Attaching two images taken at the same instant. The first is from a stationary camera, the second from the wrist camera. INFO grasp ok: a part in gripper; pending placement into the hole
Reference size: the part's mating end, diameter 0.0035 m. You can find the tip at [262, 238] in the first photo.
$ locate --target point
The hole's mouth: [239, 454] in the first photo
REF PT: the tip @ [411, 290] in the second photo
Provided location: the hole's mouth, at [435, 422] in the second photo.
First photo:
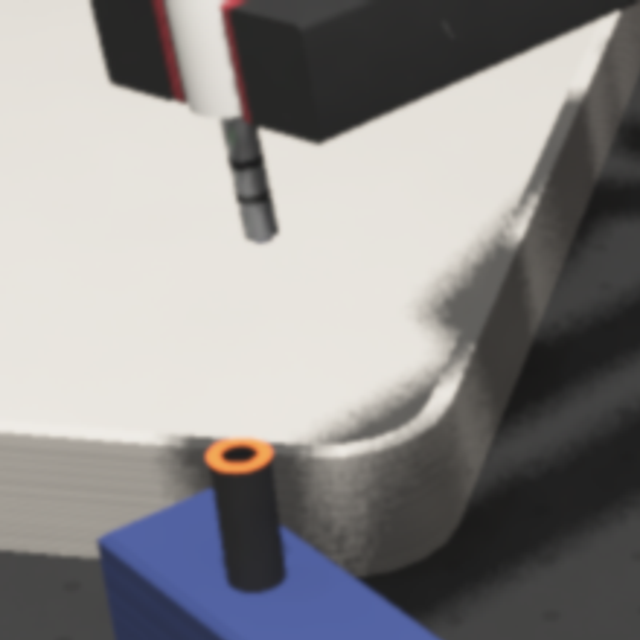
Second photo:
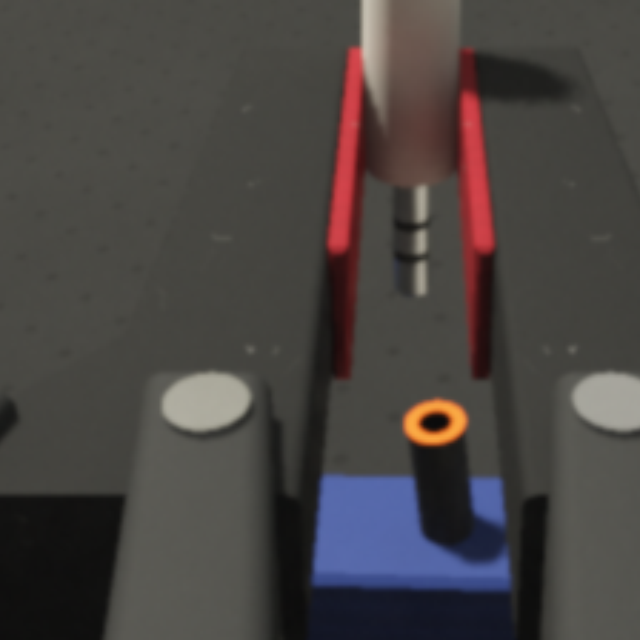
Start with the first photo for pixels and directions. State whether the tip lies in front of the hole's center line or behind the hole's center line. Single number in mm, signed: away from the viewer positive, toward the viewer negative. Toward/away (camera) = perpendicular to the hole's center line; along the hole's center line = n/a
3.4
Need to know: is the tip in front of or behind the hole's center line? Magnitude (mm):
3.4 mm behind
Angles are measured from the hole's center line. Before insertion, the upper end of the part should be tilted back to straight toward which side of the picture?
Right
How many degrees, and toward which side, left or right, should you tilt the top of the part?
4 degrees, right
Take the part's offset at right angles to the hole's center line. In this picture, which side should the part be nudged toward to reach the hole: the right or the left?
It should be nudged toward the left.
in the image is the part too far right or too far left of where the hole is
too far right
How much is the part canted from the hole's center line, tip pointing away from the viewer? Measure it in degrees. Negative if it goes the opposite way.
-4
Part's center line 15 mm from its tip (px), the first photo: [231, 89]
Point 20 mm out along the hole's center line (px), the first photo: [214, 277]
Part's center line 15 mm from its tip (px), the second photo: [411, 154]
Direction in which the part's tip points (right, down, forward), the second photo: [0.00, 0.91, 0.41]
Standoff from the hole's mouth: 21.9 mm
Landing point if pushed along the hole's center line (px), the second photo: [432, 462]
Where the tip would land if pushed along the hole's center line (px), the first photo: [287, 432]
